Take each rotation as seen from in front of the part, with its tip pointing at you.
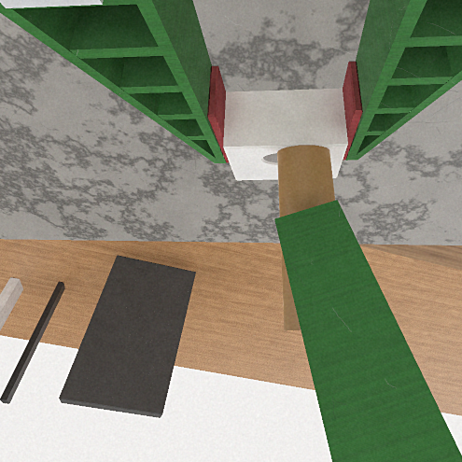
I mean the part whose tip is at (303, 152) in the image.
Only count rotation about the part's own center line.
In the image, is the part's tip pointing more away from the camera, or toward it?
Away

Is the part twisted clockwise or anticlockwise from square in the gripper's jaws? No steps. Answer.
Anticlockwise

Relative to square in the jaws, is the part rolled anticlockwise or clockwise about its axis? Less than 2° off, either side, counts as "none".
Anticlockwise
